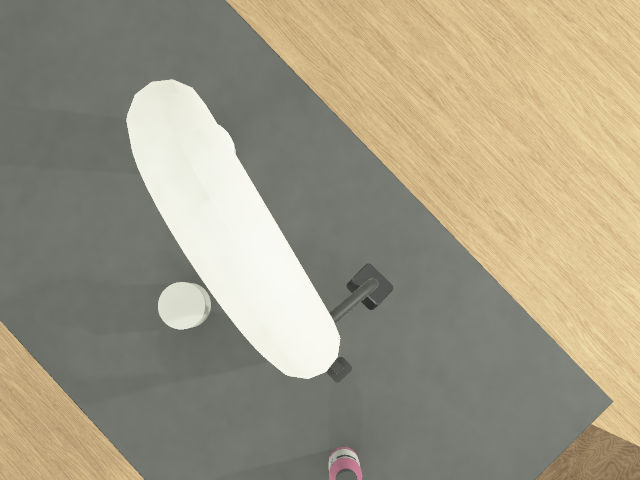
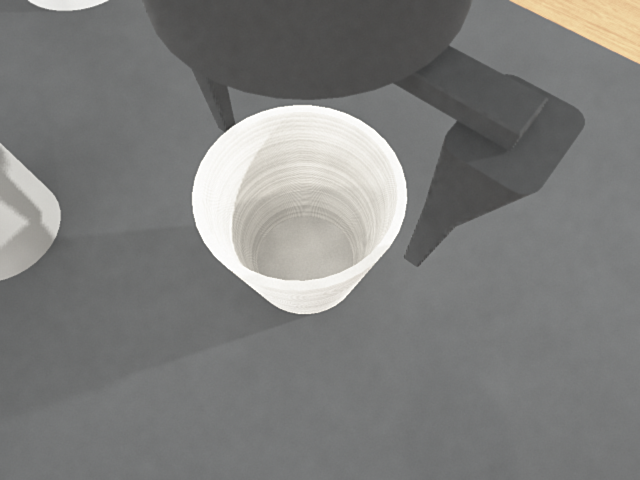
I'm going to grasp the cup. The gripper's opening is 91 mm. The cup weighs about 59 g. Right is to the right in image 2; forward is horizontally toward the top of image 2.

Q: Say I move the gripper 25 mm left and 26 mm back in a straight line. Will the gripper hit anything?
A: No
